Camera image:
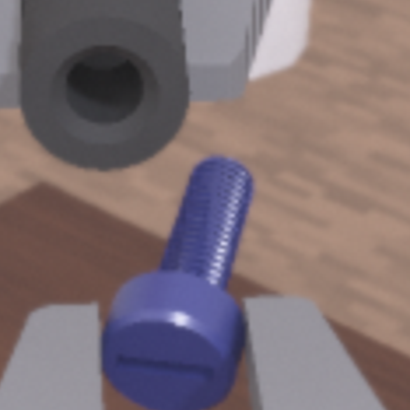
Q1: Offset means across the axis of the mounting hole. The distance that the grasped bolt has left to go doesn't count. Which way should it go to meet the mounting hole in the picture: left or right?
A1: Left
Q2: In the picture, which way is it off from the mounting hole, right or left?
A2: right
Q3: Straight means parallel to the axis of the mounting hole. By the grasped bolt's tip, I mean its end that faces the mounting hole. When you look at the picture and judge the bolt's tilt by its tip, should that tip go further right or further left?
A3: The tip should go further left.
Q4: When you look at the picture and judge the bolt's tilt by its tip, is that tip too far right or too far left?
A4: The tip is too far right.
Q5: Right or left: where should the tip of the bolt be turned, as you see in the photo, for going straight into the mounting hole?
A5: left
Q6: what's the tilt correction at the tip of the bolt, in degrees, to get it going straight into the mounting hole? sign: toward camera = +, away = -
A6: -8.7°
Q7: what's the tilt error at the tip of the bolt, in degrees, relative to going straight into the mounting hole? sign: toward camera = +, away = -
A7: +8.7°
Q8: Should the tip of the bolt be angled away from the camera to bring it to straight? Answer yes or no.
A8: yes
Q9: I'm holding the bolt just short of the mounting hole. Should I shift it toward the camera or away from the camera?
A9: I should shift it toward the camera.
